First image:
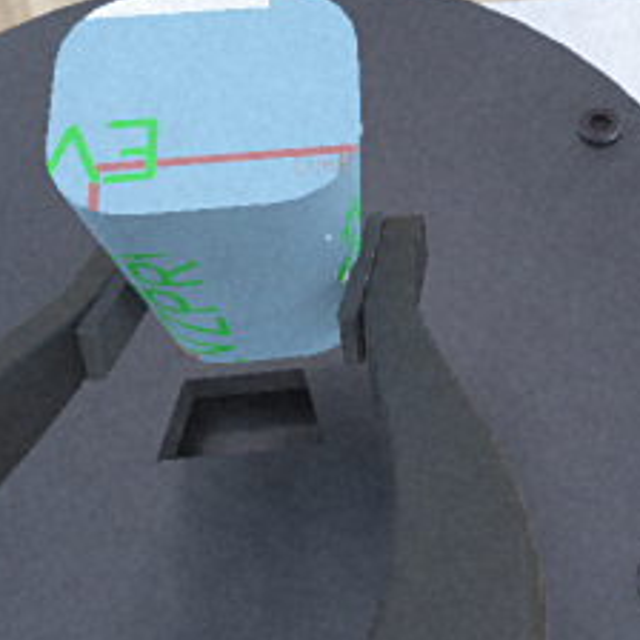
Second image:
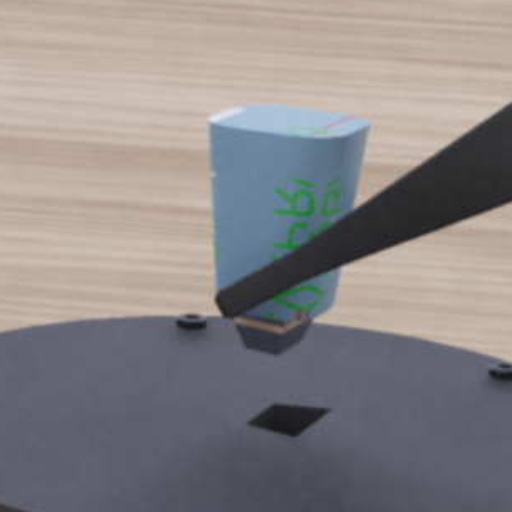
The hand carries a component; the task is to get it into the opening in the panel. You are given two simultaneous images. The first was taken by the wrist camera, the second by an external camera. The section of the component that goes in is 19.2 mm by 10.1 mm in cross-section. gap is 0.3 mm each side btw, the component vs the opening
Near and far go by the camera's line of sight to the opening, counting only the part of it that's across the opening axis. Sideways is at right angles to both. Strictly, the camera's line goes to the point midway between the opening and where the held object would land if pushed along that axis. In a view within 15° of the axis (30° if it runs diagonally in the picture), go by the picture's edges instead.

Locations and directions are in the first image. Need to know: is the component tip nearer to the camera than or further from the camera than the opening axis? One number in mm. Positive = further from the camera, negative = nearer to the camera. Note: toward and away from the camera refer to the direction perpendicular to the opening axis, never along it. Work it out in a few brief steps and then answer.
The first image: tip at (276, 319), opening at (242, 412)
The second image: tip at (271, 345), opening at (286, 418)
Let g be the gap along the axis, d the offset away from the first image's camera, and s the offset to the right in the first image
s ≈ 8.0 mm
In the first image it looks 8.2 mm out along the axis: 0.49 g + 0.87 d - 0.04 s = 8.2
In the second image it looks 13.2 mm out along the axis: 0.95 g - 0.01 d + 0.3 s = 13.2
Solving: g = 11.4 mm, d = 3.4 mm
Final answer: +3.4

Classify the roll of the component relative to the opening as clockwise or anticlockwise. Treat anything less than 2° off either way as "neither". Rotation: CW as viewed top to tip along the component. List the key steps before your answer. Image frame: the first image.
Across its tip, its midline runs from (220, 324) to (333, 313)
Matched to the opening, that would run from (220, 323) to (333, 314)
So it's rolled about 1° anticlockwise
Final answer: neither

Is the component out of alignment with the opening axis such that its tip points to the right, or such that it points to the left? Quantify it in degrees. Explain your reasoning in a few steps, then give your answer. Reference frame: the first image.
Tip at (276, 319)
30 mm back along its center line: (230, 169)
If it were straight, that would be at (218, 169)
The difference has a component of 10.6 px to the right
At about 10.3 px/mm, that's 10.6 / 10.3 = 1.0 mm
Its top leans asin(1.0 / 30) = 2° that way, so its tip points to the left
Final answer: 2° left

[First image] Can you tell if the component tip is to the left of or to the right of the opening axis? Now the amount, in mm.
8.0 mm right
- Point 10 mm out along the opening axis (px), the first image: (223, 374)
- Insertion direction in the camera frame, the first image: [-0.01, 0.55, 0.83]
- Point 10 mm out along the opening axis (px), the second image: (290, 365)
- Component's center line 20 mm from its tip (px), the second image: (280, 239)
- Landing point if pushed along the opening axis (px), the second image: (268, 404)
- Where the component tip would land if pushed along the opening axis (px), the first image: (294, 364)

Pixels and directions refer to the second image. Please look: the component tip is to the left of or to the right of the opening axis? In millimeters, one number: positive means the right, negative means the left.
-3.5

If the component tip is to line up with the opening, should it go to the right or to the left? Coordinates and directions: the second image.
Right
